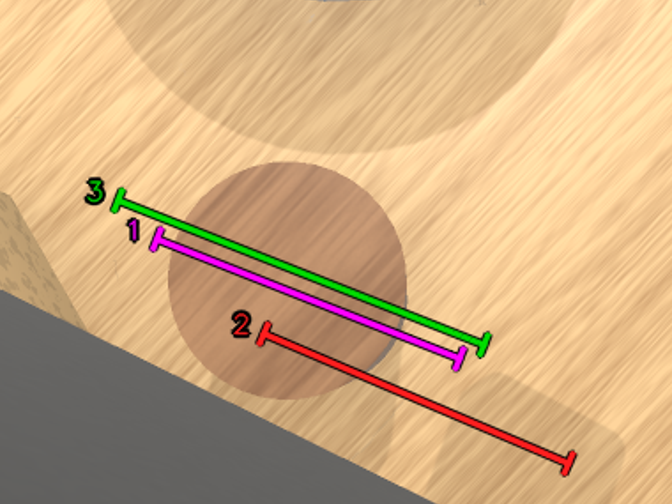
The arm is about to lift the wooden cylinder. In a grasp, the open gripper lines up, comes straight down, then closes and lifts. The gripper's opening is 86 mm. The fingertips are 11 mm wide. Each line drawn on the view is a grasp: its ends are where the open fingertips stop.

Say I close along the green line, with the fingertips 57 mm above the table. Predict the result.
It's held firmly, and lifts cleanly.
